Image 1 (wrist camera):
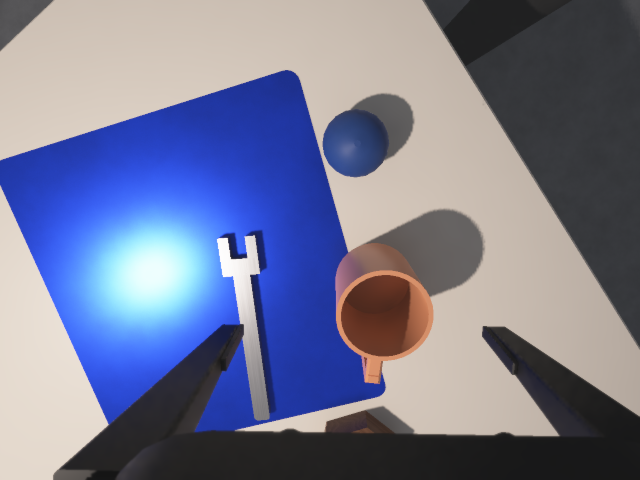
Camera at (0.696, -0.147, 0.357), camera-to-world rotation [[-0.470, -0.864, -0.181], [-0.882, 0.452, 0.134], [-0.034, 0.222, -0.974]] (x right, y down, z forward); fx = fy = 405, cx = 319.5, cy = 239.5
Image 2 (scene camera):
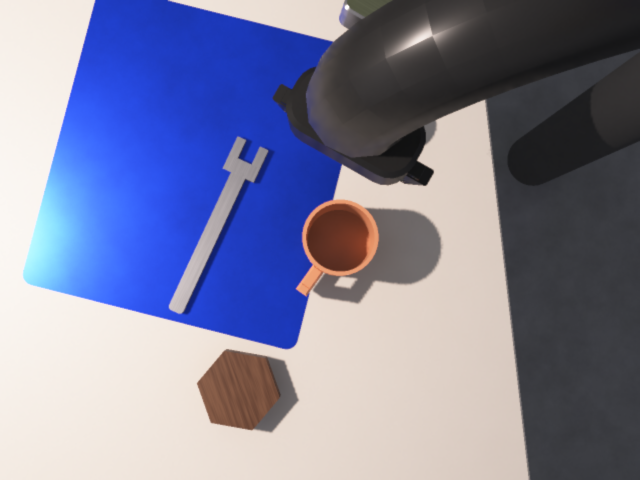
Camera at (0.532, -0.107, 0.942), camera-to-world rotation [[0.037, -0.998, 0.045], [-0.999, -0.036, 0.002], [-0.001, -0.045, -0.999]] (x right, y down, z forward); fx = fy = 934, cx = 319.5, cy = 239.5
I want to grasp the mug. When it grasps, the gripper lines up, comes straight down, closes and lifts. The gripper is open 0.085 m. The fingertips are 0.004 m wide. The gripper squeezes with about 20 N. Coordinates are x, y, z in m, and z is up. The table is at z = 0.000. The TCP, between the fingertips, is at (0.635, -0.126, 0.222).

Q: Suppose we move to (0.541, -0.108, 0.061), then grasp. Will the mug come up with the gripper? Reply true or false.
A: true
